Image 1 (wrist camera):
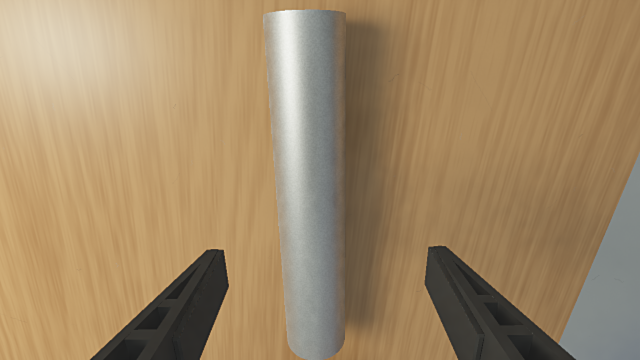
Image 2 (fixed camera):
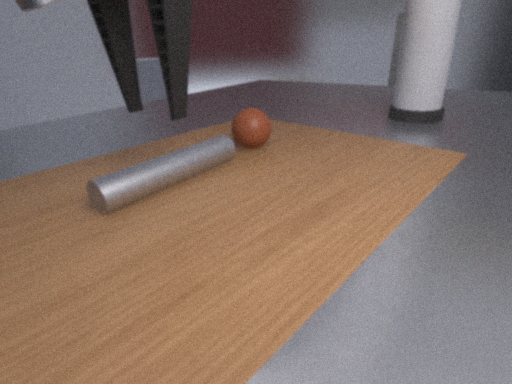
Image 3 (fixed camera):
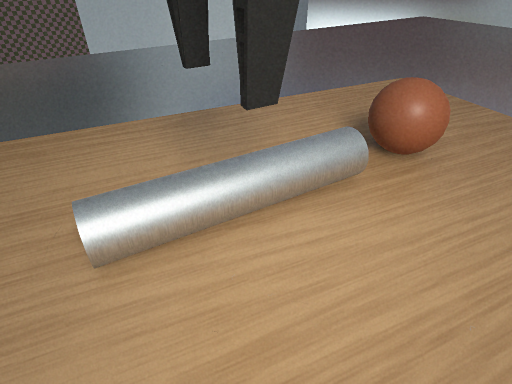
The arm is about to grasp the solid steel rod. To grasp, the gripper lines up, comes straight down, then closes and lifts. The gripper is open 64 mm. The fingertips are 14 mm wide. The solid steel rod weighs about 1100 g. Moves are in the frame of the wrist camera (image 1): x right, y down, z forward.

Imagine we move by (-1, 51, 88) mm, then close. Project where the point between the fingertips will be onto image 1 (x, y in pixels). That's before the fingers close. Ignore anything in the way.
(321, 315)

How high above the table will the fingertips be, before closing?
10 mm

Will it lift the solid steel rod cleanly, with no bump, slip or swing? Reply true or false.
false

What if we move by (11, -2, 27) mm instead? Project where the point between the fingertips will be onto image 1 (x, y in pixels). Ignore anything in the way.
(351, 243)

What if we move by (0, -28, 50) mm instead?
(324, 178)

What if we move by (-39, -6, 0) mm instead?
(203, 246)

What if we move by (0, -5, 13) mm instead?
(324, 242)

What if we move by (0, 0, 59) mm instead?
(323, 235)
